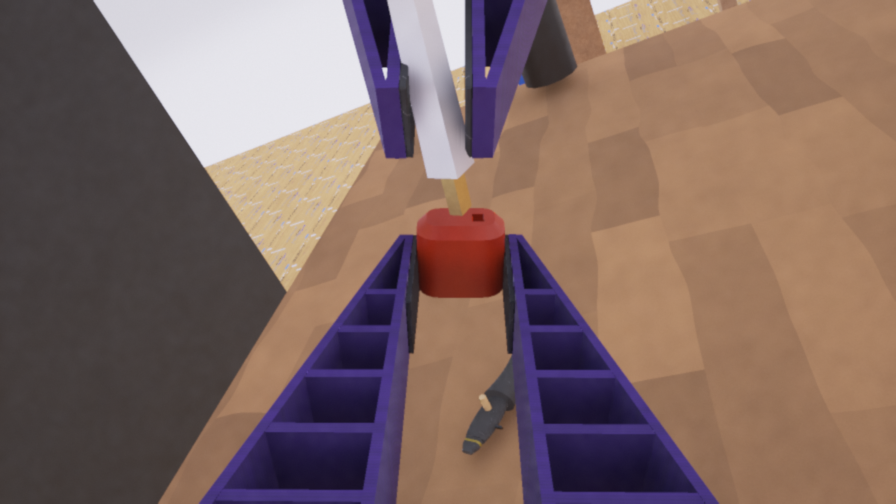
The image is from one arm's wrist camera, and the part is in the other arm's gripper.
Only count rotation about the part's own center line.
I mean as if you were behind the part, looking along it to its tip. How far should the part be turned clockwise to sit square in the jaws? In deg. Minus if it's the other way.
-28

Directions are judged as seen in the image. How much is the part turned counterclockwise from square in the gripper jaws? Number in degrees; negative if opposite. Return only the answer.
-28

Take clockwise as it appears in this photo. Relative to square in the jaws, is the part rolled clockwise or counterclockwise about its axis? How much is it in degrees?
Clockwise, 28 deg
